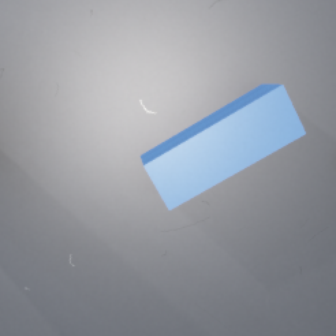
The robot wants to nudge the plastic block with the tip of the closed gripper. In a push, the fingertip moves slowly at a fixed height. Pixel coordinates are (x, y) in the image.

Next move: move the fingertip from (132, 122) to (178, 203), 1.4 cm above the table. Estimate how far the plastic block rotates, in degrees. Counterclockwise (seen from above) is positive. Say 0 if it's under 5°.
46

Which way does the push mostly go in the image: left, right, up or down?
down
